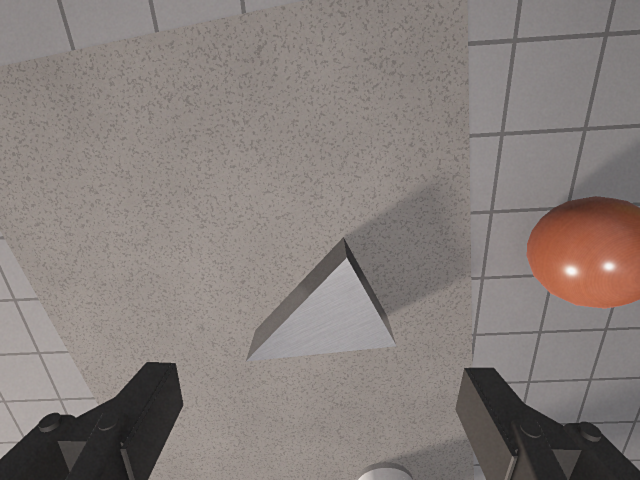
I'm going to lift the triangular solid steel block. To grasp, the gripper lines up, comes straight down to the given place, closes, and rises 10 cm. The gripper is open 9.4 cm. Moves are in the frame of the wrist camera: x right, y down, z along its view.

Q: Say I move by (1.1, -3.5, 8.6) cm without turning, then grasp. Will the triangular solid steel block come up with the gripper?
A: No.

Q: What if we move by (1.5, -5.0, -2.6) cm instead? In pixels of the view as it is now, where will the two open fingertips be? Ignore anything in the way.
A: (197, 235) and (560, 240)

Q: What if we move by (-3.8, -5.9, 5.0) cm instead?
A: (146, 219) and (339, 222)
